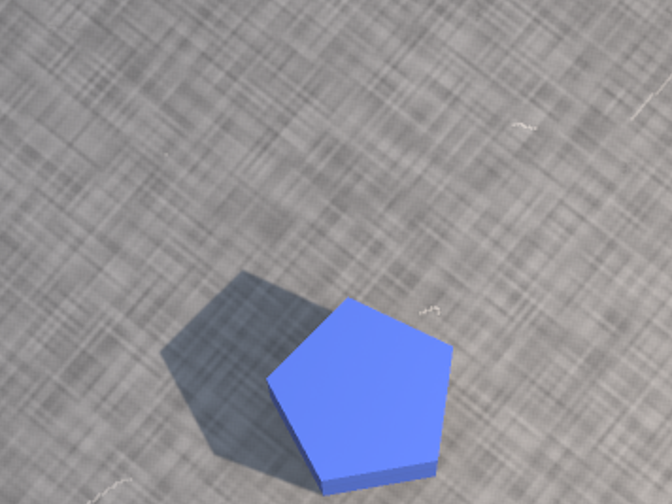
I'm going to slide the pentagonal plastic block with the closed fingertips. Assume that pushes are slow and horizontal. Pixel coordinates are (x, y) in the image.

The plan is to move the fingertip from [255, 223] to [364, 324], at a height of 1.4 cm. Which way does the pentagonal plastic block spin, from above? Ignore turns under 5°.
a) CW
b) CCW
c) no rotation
a
